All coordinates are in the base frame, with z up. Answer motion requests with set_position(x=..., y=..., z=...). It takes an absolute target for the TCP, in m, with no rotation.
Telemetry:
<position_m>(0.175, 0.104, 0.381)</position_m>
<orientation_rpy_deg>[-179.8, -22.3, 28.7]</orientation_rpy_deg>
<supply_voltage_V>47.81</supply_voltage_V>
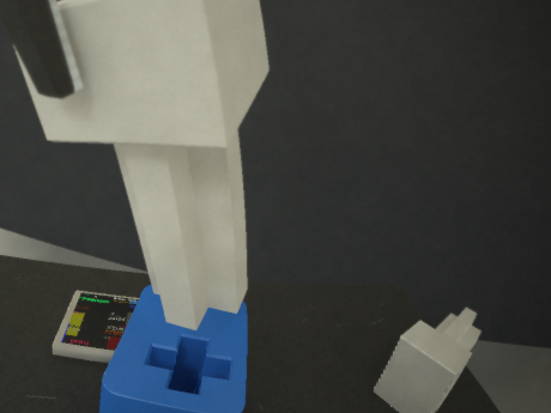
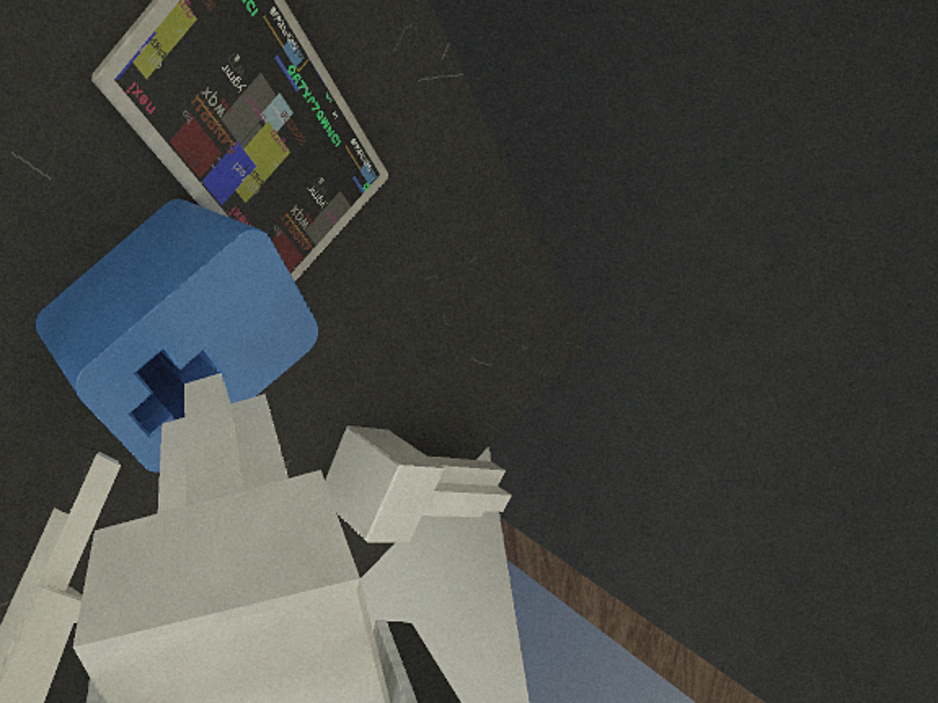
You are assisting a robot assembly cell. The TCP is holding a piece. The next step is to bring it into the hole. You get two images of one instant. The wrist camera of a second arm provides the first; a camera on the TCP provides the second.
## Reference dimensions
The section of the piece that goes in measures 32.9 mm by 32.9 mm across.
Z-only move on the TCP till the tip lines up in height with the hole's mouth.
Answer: set_position(x=0.175, y=0.104, z=0.350)
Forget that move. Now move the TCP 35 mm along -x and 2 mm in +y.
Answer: set_position(x=0.140, y=0.106, z=0.381)
